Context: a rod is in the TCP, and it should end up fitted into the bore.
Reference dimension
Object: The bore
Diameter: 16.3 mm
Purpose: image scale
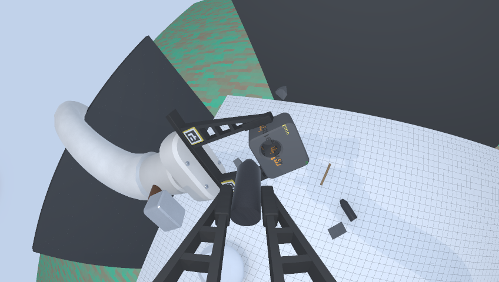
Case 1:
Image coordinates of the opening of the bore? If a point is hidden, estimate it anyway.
(271, 150)
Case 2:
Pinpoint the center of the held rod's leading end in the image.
(249, 163)
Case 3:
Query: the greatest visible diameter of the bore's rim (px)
20
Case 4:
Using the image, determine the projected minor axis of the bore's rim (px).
17
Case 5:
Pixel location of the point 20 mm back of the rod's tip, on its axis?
(248, 181)
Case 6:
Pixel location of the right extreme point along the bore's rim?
(281, 149)
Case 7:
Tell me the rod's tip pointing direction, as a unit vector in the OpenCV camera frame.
[0.04, -0.48, 0.88]
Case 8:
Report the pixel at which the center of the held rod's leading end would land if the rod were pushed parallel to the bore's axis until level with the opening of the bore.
(249, 150)
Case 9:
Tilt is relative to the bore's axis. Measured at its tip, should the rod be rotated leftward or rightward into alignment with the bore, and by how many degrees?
Leftward, 2°
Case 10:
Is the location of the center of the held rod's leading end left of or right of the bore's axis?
Left
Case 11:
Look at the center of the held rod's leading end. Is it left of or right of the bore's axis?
Left
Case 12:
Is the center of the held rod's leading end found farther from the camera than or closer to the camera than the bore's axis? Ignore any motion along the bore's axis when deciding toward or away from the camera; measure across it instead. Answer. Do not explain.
Closer
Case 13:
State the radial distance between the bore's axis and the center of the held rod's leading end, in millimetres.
17.2
